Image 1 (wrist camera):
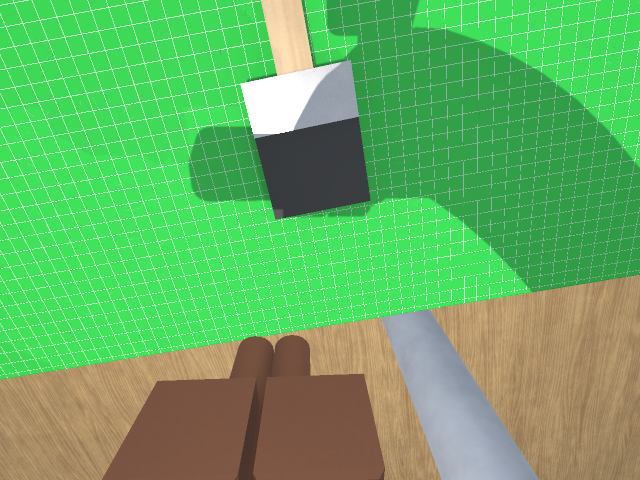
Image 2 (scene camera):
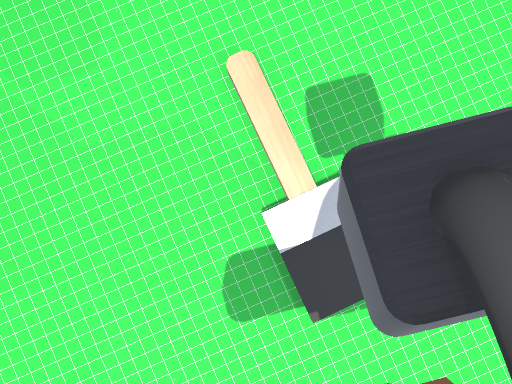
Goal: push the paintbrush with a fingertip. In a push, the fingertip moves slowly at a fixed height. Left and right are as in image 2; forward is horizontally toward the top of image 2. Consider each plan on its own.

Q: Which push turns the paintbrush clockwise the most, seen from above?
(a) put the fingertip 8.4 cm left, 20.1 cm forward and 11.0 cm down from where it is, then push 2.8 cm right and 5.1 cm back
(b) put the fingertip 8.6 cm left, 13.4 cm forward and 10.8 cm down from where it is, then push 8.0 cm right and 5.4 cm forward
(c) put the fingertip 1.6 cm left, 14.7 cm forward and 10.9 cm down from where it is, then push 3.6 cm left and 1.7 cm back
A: (b)
